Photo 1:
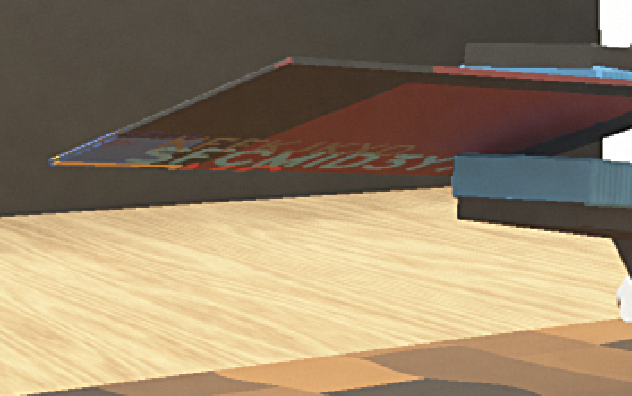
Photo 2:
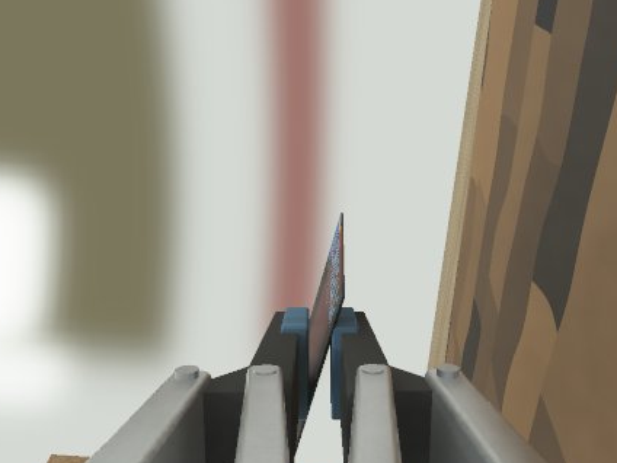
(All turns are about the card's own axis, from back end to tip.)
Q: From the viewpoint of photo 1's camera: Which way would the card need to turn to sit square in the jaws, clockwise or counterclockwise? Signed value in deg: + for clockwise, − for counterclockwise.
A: 14.8
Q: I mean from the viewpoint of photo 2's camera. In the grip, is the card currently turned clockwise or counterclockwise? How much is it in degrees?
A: clockwise, 14.8 degrees
